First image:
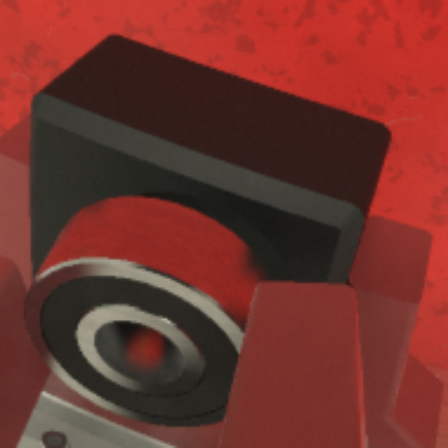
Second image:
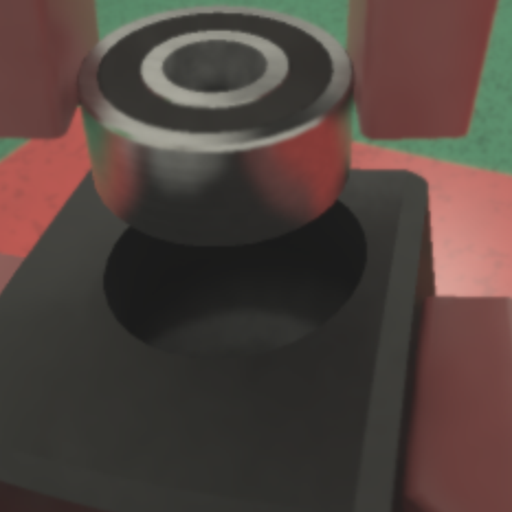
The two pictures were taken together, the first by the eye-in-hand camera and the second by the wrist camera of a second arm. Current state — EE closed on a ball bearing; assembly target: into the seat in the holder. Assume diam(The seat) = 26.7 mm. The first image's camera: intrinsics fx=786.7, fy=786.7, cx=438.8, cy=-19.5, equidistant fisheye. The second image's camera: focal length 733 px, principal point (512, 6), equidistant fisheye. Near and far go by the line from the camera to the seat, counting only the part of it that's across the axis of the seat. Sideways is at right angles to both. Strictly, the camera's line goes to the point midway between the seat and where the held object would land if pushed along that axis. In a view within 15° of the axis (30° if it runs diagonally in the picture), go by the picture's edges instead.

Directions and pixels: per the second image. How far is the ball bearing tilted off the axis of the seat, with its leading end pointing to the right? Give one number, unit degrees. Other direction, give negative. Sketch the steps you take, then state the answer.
Leading end at (221, 155)
10 mm back along its center line: (214, 66)
If it were straight, that would be at (202, 64)
The difference has a component of 11.7 px to the right
At about 10.7 px/mm, that's 11.7 / 10.7 = 1.1 mm
Its rear end leans asin(1.1 / 10) = 6° that way, so its leading end points to the left
Final answer: -6

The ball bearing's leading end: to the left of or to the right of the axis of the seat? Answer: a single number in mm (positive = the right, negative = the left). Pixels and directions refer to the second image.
1.3

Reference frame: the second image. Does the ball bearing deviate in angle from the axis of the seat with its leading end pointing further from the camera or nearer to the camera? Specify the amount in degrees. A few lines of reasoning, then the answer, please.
Leading end at (221, 155)
10 mm back along its center line: (214, 66)
If it were straight, that would be at (202, 64)
The difference has a component of 3.6 px nearer to the camera
At about 4.72 px/mm, that's 3.6 / 4.72 = 0.8 mm
Its rear end leans asin(0.8 / 10) = 5° that way, so its leading end points further from the camera
Final answer: 5 degrees further

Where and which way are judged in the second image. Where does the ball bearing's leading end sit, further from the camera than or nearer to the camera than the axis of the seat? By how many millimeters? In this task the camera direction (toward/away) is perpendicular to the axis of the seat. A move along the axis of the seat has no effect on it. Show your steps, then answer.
The second image: leading end at (221, 155), seat at (232, 256)
The first image: leading end at (163, 288), seat at (194, 281)
Let g be the gap along the axis, d the offset away from the second image's camera, and s the offset to the right in the second image
s ≈ 1.3 mm
In the second image it looks 9.7 mm out along the axis: 0.77 g + 0.64 d - 0.01 s = 9.7
In the first image it looks 2.5 mm out along the axis: 0.73 g - 0.52 d - 0.45 s = 2.5
Solving: g = 8.1 mm, d = 5.4 mm
Final answer: 5.4 mm further

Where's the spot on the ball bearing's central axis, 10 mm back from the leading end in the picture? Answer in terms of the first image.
(139, 352)

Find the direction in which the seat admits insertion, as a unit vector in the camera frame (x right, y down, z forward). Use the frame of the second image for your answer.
[-0.01, 0.92, 0.39]

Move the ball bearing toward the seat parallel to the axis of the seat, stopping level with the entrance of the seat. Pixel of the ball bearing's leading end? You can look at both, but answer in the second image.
(236, 220)

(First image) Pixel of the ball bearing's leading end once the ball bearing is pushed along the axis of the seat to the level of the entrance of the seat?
(189, 246)

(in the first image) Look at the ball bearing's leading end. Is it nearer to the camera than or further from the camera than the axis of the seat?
nearer

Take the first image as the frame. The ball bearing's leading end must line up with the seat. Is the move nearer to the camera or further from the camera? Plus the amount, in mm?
4.9 mm further
